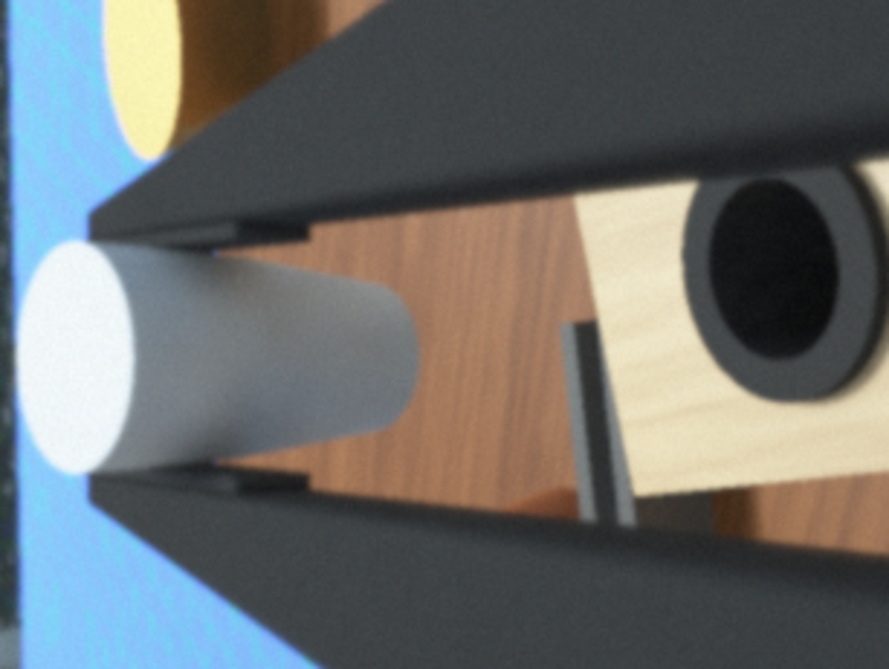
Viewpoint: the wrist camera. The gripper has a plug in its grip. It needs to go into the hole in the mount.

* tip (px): (368, 357)
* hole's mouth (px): (769, 269)
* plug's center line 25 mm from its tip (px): (84, 357)
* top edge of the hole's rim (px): (757, 178)
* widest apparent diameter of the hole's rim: 184 px
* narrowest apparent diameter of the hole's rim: 130 px
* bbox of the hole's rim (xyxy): [708, 178, 839, 360]
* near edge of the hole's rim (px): (838, 259)
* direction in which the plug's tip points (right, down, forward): [0.84, 0.00, 0.55]
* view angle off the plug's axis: 49°
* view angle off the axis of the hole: 49°
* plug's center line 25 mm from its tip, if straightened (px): (51, 402)
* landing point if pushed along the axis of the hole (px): (747, 303)

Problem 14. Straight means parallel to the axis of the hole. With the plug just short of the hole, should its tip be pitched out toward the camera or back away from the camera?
Out toward the camera

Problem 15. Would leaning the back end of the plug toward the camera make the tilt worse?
Yes

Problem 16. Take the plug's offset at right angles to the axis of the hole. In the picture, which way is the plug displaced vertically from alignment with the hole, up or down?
Down

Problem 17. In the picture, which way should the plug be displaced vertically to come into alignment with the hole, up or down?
Up

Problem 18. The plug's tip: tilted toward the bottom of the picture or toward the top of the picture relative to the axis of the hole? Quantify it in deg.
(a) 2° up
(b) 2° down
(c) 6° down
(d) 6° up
c

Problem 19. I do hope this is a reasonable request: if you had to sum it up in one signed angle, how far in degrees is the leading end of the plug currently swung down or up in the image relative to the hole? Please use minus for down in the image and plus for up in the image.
-6°

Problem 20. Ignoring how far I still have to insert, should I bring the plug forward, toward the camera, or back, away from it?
I should bring it forward.

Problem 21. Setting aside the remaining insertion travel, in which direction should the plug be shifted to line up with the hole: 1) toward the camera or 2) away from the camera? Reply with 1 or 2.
1
